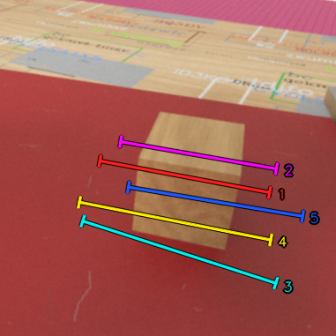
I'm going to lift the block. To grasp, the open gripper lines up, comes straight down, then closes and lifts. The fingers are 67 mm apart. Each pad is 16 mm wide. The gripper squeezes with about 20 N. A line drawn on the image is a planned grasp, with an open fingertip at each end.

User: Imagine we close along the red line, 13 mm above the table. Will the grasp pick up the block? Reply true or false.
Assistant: true
